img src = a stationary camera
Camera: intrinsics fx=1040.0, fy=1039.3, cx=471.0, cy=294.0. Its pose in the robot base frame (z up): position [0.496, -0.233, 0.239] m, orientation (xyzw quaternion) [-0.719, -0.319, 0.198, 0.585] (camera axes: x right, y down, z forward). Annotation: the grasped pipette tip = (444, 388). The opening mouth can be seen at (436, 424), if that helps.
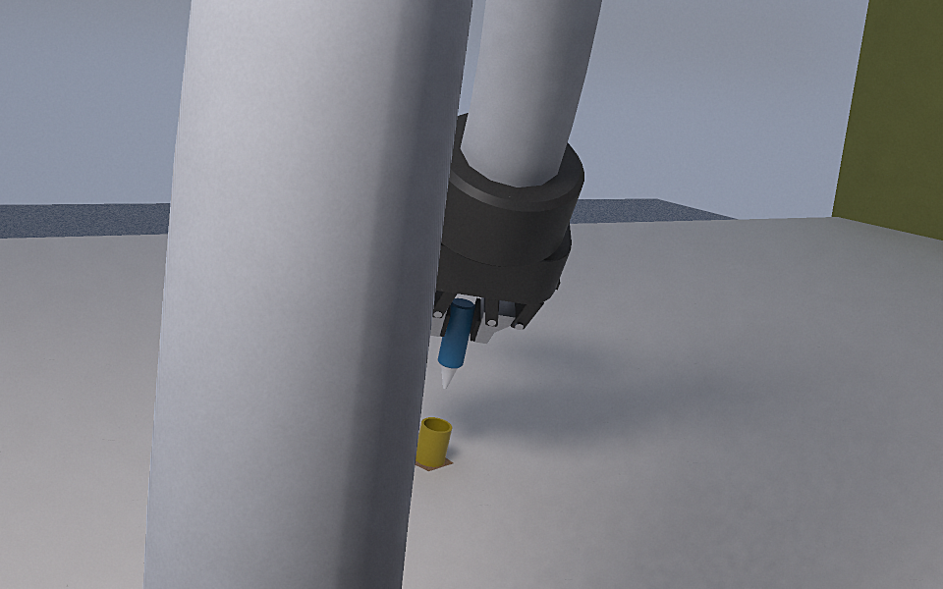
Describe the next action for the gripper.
It's lined up and straight, so slide it straight in.
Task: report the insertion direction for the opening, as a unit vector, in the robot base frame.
[-0.16, 0.00, -0.99]
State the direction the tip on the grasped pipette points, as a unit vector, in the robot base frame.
[-0.16, 0.01, -0.99]
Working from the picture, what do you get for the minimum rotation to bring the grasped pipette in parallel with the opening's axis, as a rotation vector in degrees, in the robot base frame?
[0, 0, 0]
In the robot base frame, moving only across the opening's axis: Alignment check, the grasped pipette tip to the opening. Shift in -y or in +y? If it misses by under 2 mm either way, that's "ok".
ok
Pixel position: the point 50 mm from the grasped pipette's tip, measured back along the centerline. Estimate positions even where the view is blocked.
(461, 306)
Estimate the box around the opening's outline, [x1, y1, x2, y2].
[423, 418, 449, 431]
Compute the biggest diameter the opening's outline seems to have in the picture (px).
26 px
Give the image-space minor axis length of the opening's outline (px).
12 px
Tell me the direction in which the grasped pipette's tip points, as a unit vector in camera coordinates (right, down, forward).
[-0.20, 0.92, 0.34]
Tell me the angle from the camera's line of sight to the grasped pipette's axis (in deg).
65°
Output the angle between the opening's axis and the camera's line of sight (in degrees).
63°
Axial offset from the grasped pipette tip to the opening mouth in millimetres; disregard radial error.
24.4 mm
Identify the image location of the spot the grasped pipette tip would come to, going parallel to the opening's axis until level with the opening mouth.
(436, 426)
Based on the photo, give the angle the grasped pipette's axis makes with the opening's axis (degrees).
0°
